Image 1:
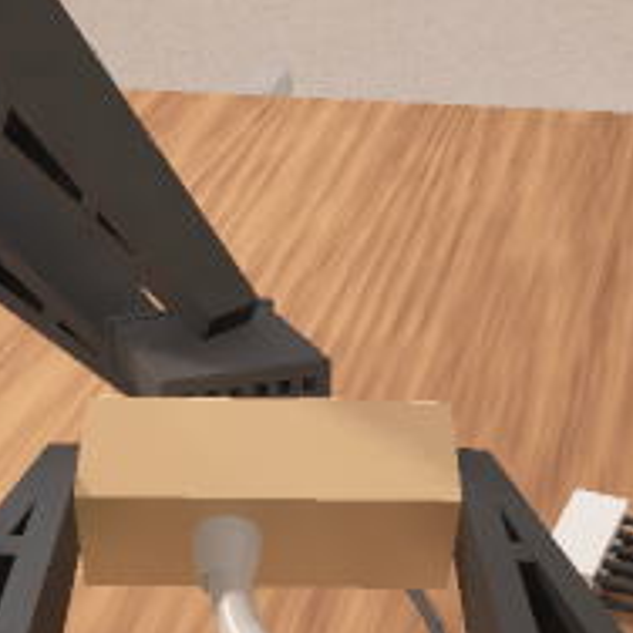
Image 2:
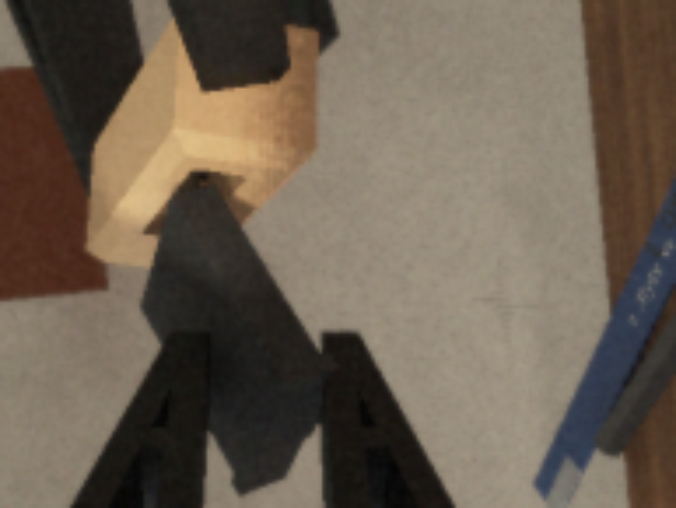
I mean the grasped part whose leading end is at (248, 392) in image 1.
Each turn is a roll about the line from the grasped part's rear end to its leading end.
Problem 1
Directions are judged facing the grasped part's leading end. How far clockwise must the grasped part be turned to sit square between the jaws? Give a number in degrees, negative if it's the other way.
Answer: 14

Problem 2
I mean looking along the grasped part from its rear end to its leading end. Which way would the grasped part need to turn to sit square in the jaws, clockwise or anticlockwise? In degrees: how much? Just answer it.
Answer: anticlockwise, 14 deg

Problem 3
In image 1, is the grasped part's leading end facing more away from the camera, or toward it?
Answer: toward
